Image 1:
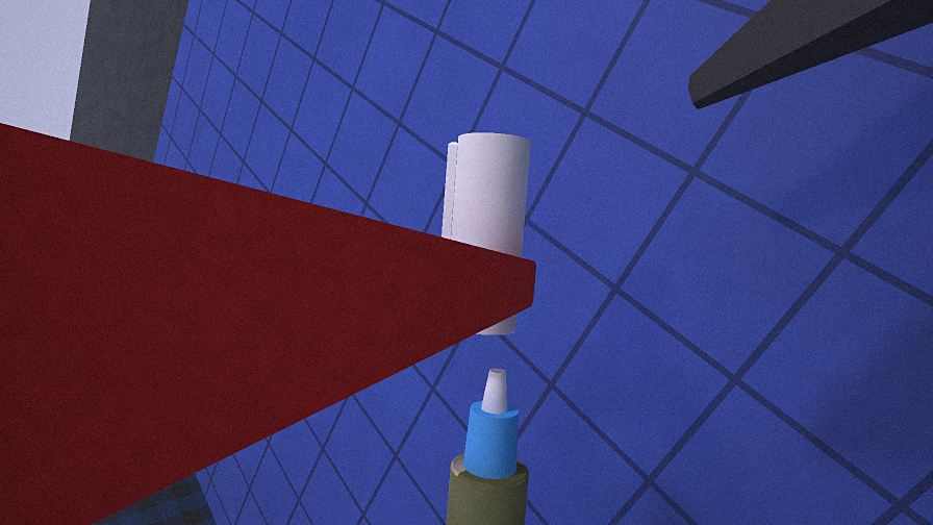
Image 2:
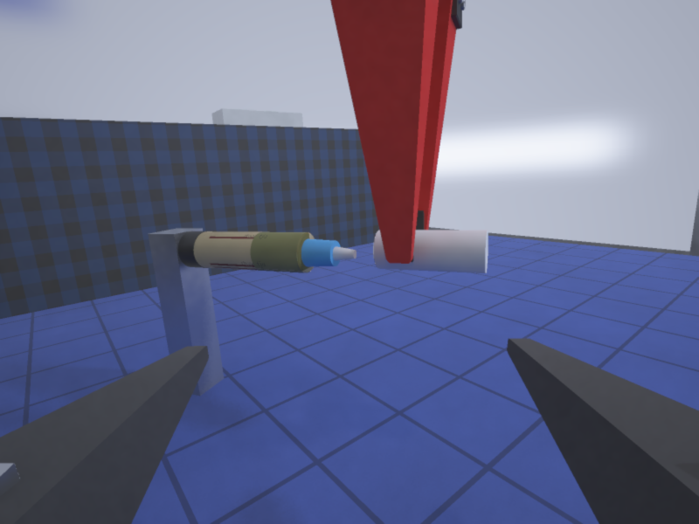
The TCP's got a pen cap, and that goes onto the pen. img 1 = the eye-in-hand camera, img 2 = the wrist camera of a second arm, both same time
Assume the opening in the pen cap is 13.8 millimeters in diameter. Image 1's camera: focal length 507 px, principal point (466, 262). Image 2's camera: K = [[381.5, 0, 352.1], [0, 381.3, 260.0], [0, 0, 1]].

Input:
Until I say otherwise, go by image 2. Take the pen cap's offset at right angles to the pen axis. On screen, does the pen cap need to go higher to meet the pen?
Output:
No
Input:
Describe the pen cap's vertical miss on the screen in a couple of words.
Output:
Too far up
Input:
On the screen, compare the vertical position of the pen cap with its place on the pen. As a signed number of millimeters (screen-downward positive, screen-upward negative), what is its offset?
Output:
-3 mm
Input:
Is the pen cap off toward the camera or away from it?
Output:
away
